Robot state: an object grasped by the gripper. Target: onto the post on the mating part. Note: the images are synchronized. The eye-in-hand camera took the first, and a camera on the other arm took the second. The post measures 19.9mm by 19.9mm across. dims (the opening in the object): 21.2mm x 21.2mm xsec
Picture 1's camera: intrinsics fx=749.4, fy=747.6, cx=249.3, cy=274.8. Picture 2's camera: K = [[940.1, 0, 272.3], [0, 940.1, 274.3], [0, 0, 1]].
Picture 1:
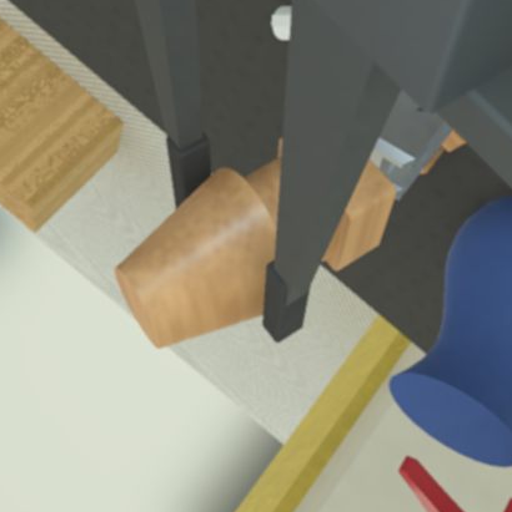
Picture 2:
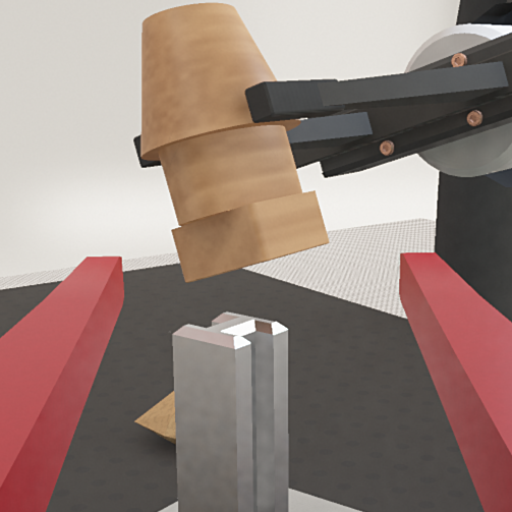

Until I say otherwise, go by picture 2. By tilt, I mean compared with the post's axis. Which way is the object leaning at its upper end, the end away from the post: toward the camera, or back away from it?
Back away from it

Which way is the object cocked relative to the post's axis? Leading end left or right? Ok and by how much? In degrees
right, 15°

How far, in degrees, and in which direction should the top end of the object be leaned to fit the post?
15° to the right

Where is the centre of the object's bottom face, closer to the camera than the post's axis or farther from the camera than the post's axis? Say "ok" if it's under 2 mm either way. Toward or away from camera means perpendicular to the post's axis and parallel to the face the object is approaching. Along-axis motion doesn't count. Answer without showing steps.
farther

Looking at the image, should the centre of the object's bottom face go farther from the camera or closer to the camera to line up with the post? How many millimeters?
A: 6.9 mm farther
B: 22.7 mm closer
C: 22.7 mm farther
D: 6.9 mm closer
D

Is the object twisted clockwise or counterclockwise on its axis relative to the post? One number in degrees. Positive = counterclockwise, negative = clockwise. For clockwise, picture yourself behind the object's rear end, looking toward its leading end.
1
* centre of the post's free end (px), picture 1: (371, 166)
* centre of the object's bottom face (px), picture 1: (353, 181)
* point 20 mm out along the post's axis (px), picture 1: (330, 217)
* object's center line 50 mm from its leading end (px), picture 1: (184, 281)
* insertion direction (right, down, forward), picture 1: [0.59, -0.71, 0.37]
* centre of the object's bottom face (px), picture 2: (258, 263)
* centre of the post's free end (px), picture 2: (230, 323)
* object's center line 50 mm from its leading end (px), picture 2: (203, 67)
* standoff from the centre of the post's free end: 13.5 mm
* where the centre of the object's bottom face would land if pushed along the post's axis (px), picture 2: (259, 315)
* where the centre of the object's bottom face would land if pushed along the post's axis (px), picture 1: (381, 146)

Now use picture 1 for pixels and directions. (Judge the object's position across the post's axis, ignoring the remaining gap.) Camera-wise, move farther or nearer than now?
Farther
